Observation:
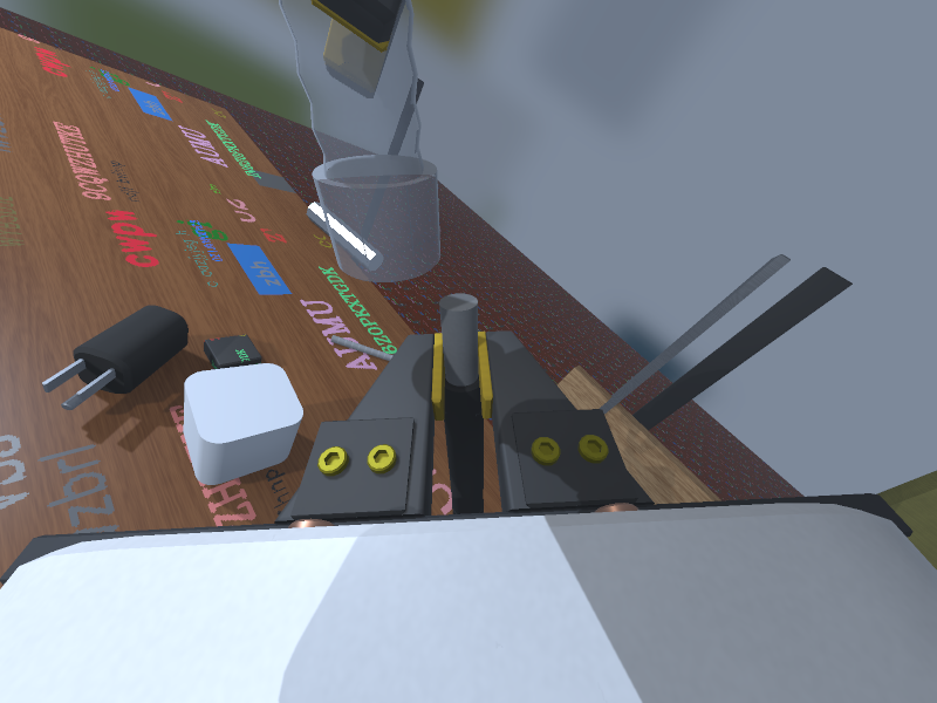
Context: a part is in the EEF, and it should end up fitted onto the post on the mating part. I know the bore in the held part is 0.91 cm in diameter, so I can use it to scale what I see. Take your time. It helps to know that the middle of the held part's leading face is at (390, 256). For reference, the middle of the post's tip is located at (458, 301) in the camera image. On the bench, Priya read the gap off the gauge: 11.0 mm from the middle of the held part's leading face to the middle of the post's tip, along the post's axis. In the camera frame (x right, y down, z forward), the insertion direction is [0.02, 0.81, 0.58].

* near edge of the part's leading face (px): (388, 283)
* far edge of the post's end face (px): (456, 293)
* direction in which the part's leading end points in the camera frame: [-0.02, 0.72, 0.69]
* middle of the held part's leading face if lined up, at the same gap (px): (456, 251)
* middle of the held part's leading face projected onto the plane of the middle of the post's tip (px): (399, 307)
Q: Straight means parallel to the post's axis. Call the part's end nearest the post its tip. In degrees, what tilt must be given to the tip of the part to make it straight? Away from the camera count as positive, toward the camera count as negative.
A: -8°
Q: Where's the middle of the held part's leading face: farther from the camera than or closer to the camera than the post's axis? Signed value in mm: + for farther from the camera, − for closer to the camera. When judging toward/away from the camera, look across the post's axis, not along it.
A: 0.0
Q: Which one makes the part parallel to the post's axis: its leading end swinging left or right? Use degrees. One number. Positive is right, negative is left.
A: 1
